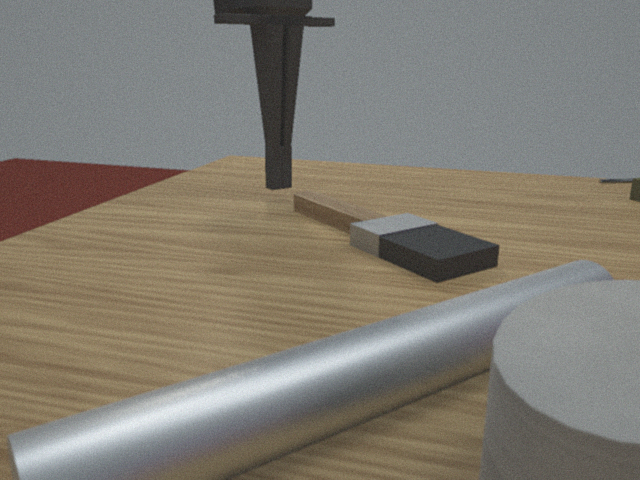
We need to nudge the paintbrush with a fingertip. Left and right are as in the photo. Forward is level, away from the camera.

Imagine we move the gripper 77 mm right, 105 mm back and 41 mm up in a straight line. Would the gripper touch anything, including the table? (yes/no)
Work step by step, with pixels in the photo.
Path of the gripper's tip: [278, 187] to [402, 159]
Height above the table: 8 mm to 49 mm
Nothing is in the way.
Answer: no
